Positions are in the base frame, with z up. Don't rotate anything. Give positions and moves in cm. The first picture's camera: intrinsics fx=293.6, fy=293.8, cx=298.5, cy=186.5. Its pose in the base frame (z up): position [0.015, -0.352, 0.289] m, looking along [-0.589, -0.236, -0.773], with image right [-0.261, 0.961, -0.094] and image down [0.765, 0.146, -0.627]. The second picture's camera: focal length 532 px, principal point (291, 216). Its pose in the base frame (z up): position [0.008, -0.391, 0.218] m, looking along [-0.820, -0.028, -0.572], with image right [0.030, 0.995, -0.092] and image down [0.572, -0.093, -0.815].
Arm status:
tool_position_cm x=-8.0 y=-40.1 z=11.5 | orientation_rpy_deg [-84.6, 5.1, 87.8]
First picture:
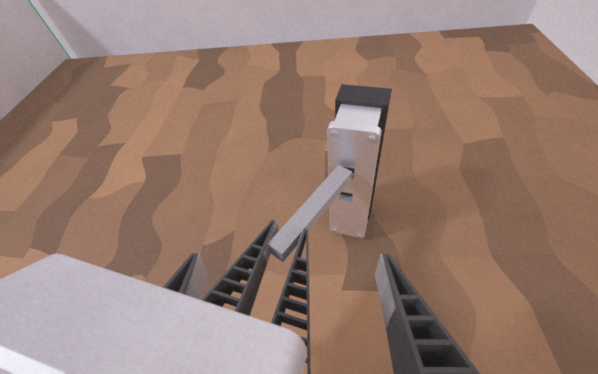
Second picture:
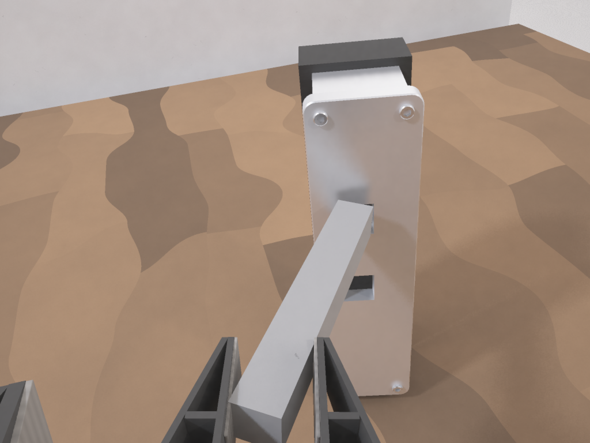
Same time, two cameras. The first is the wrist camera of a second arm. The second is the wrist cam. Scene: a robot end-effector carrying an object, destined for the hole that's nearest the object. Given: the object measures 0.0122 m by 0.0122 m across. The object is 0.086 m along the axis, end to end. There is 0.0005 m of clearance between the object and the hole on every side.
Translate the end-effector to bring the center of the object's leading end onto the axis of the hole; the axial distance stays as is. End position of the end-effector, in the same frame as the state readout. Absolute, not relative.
x=-8.0 y=-40.0 z=11.0
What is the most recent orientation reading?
[-84.6, 5.1, 87.8]
